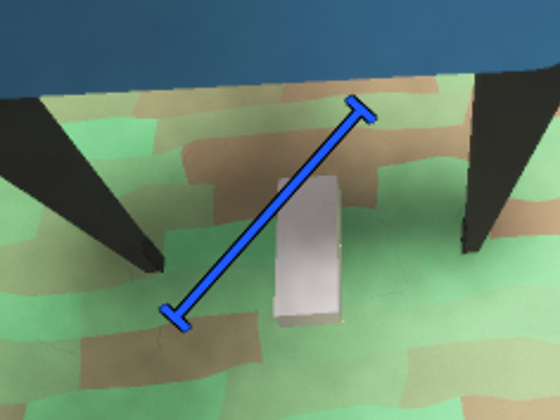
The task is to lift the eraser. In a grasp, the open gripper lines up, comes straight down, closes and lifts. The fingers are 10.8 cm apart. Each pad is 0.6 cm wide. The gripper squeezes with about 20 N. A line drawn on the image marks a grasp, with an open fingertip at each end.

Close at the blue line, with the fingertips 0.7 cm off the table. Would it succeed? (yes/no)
no
